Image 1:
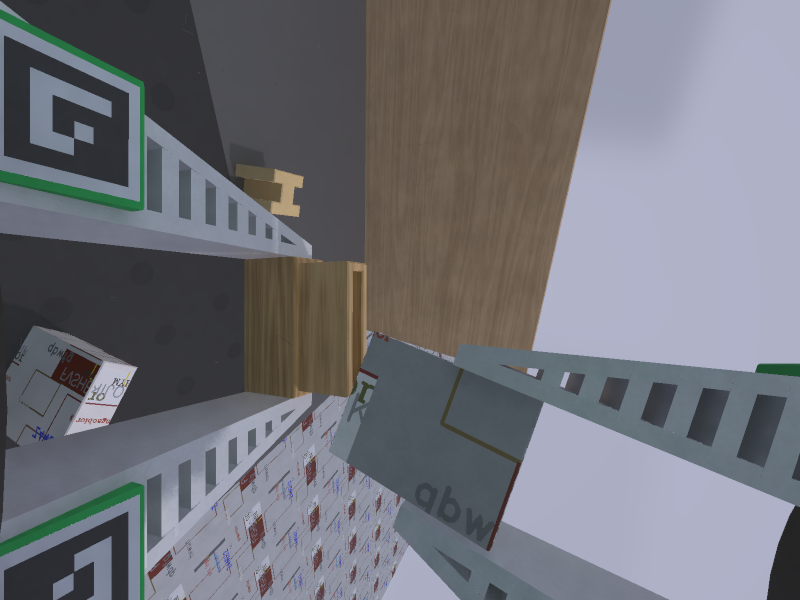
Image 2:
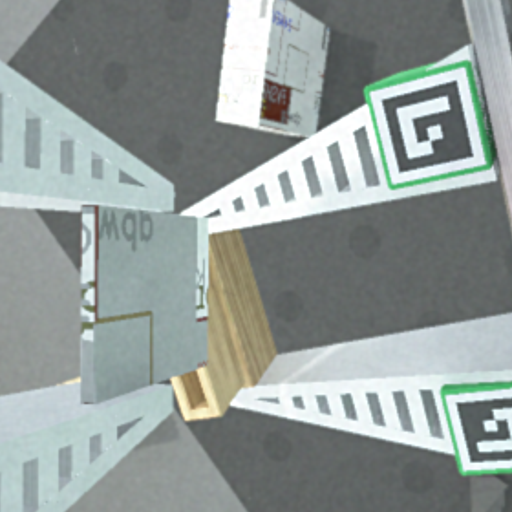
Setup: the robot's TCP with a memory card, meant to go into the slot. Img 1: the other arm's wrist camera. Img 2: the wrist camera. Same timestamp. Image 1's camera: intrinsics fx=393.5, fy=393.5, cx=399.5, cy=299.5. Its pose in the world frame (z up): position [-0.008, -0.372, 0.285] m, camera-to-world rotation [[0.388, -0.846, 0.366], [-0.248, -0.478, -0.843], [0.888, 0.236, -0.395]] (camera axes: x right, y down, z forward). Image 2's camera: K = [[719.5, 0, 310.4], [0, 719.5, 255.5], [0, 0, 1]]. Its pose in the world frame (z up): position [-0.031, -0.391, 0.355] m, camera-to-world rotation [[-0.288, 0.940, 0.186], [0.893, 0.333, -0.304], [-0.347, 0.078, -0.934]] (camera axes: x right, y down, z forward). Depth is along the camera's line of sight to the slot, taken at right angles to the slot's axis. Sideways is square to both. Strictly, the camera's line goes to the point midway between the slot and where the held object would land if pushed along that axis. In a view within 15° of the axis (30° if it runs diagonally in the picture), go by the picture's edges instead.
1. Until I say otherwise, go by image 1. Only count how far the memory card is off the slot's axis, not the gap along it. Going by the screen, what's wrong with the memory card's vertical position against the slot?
It's low
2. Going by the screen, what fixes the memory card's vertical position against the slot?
Bring it higher
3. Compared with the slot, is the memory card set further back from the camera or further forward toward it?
Further forward
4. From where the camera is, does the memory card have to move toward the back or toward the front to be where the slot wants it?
back
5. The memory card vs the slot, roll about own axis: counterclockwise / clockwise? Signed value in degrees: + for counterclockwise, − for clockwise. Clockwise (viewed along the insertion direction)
-12
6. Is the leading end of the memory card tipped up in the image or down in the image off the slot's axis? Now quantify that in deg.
Up, 17°
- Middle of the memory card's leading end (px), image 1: [354, 390]
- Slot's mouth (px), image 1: [358, 328]
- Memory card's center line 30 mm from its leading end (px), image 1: [505, 468]
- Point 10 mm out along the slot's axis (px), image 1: [397, 329]
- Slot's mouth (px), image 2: [178, 346]
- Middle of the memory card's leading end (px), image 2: [202, 291]
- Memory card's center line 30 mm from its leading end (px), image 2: [97, 303]
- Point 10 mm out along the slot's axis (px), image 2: [153, 371]
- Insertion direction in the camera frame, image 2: [0.24, -0.30, 0.92]
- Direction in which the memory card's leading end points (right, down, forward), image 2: [0.29, 0.00, 0.96]
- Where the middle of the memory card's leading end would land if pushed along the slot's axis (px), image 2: [217, 278]
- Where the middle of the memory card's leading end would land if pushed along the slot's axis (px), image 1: [326, 387]
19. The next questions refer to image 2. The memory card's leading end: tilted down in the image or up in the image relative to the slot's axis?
Down
